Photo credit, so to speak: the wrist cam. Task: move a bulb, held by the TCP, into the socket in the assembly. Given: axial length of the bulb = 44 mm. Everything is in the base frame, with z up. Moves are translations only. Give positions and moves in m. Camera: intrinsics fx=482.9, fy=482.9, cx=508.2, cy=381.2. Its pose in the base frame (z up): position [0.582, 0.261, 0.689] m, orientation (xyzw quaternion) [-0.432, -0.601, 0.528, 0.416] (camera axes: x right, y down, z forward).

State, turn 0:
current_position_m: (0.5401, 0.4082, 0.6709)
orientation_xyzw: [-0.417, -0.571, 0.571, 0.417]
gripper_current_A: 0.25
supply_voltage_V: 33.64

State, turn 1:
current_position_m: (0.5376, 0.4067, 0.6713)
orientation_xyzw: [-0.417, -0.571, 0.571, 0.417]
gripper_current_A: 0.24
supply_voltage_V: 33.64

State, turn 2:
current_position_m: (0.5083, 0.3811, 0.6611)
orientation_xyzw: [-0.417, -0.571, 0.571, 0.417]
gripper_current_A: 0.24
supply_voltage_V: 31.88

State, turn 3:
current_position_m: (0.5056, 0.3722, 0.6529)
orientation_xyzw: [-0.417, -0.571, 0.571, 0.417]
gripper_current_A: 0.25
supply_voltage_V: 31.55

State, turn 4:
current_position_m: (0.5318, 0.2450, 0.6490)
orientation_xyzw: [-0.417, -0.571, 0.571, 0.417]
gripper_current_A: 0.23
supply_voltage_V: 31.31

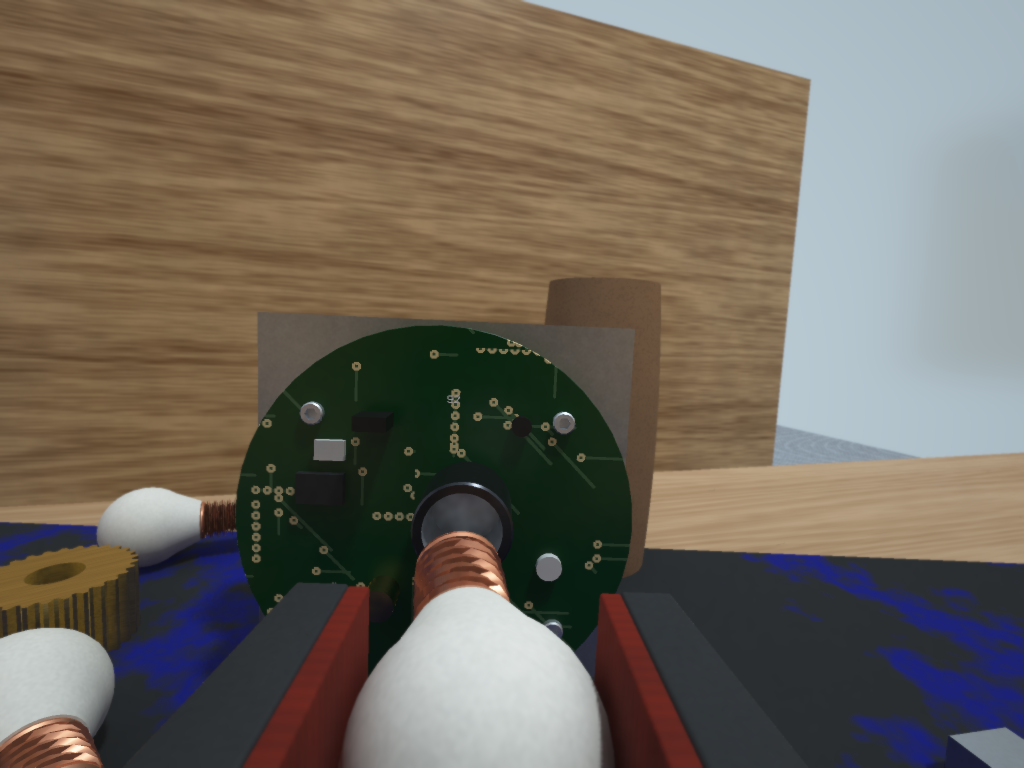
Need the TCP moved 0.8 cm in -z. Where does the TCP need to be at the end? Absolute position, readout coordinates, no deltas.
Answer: (0.5318, 0.2450, 0.6410)
